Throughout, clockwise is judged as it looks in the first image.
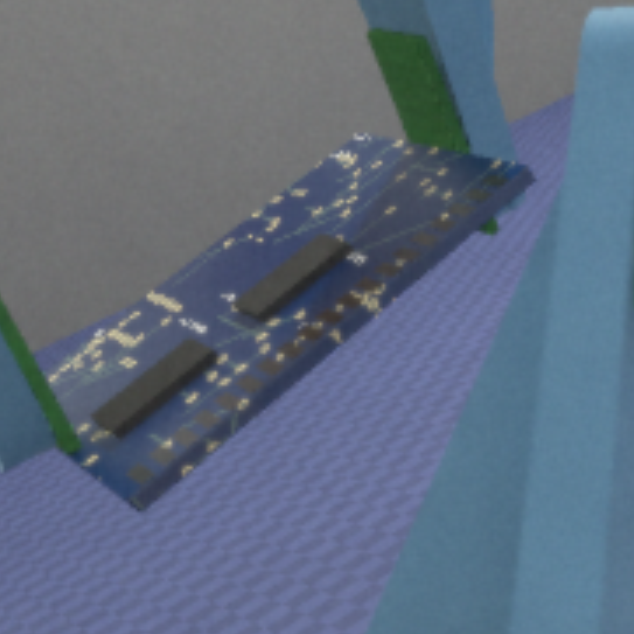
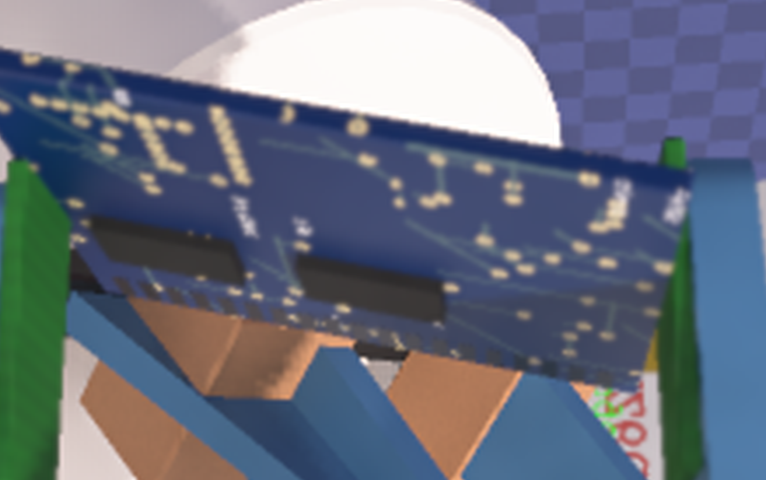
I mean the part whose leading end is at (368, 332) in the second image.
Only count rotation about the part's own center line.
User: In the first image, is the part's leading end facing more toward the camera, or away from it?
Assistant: toward

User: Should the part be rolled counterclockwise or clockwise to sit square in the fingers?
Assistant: clockwise
